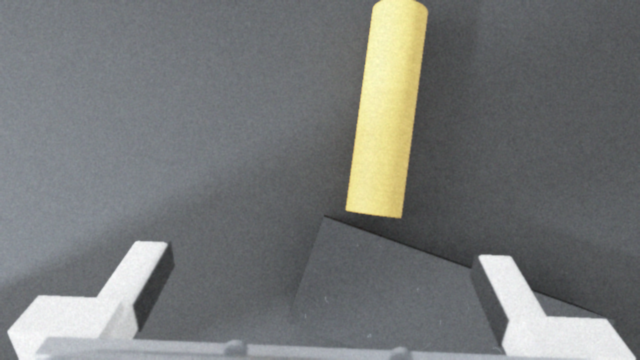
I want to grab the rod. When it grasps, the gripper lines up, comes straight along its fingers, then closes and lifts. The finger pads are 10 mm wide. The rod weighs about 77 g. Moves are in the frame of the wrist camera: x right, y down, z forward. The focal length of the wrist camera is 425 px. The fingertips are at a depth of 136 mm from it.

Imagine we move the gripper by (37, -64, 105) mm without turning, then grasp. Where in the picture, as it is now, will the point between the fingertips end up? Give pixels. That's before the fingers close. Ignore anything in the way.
(385, 112)

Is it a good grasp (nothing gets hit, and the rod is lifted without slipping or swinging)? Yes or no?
Yes

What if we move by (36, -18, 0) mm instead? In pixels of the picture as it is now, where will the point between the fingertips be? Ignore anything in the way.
(434, 202)

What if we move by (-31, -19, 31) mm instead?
(241, 196)

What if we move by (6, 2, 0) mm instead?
(339, 264)
